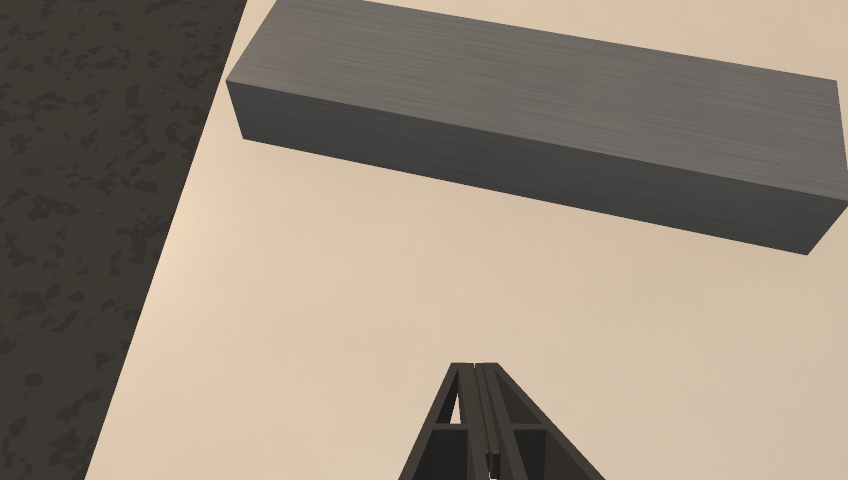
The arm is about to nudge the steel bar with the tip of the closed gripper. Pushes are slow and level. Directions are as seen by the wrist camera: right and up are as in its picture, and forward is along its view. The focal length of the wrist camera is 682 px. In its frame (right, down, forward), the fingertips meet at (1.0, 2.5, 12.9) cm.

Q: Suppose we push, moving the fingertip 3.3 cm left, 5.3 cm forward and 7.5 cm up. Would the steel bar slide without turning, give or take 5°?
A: No
